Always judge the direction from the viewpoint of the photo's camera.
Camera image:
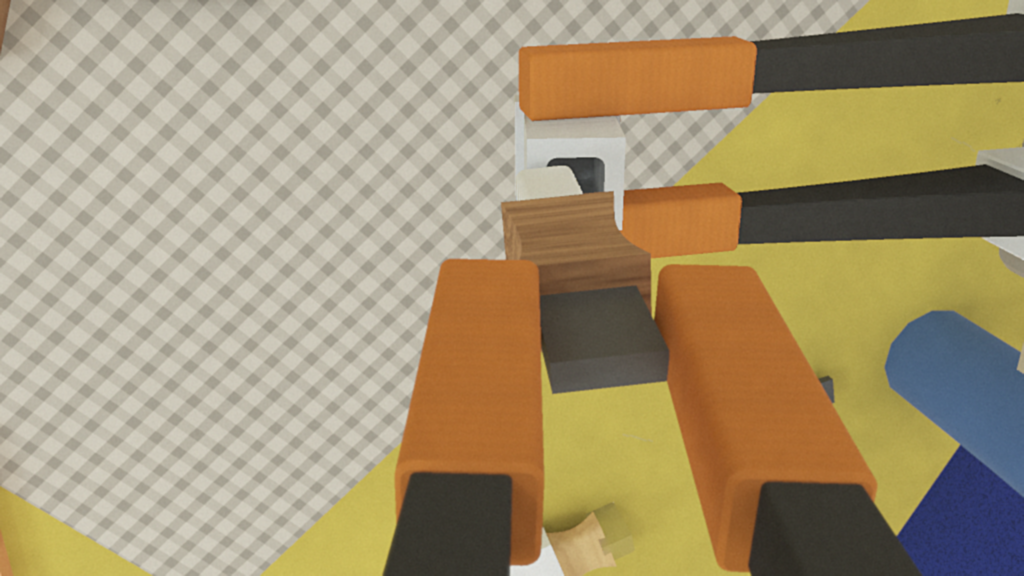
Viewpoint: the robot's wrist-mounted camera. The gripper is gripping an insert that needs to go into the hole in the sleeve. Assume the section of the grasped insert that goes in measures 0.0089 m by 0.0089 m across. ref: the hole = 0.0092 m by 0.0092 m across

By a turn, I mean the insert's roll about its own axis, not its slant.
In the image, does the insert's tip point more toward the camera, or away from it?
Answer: Away
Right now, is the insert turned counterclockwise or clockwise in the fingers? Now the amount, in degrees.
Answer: Counterclockwise, 6°
